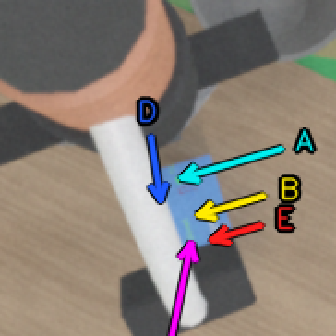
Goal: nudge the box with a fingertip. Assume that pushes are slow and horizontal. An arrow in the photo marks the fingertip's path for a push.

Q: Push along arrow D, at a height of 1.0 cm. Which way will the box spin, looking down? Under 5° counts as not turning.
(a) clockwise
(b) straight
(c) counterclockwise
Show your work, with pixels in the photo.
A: The push goes from (150, 136) to (160, 200).
In the photo, it goes mostly down.
The center of mass is at (197, 215).
The push's line passes left of the center of mass.
Pushing down, left of the center of mass, turns it counterclockwise.
Answer: c
